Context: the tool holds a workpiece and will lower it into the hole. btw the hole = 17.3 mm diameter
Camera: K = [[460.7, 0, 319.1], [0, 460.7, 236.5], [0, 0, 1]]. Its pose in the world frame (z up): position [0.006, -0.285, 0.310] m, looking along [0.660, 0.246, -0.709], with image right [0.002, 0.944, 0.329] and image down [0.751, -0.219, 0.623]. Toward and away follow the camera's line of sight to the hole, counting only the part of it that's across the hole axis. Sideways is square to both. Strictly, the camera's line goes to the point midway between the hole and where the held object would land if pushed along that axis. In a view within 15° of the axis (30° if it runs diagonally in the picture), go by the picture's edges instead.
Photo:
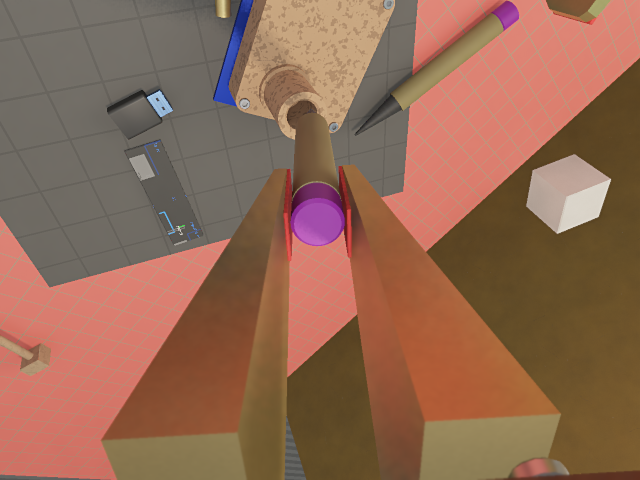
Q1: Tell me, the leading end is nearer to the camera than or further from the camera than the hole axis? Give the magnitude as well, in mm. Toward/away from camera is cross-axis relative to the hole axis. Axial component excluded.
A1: Nearer, 1.1 mm
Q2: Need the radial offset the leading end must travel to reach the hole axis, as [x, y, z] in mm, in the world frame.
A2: [3.8, -4.1, 0.0]
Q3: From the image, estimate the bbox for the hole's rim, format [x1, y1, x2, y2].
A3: [287, 101, 318, 131]
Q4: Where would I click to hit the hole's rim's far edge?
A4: (311, 127)
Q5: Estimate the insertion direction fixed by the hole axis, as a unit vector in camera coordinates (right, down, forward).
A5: [-0.33, -0.62, 0.71]
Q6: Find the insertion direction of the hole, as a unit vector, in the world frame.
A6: [0.00, 0.00, -1.00]
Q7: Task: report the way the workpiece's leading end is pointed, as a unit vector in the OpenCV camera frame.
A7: [-0.03, -0.48, 0.88]
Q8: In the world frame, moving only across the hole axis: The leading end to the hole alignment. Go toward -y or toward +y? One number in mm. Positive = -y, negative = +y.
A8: +4.1
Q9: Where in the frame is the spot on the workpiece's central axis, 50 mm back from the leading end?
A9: (312, 137)
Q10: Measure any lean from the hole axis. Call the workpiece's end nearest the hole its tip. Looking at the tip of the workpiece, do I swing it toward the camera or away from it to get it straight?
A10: Toward
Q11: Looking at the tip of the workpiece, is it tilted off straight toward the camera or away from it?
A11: Away
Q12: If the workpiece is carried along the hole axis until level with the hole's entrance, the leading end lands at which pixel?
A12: (310, 108)
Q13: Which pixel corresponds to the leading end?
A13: (310, 110)
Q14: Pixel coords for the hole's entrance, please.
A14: (302, 116)
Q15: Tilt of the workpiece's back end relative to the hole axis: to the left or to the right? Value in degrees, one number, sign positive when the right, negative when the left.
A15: -7.9
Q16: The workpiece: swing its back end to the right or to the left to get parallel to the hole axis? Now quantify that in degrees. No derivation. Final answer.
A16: Right, 7.9°
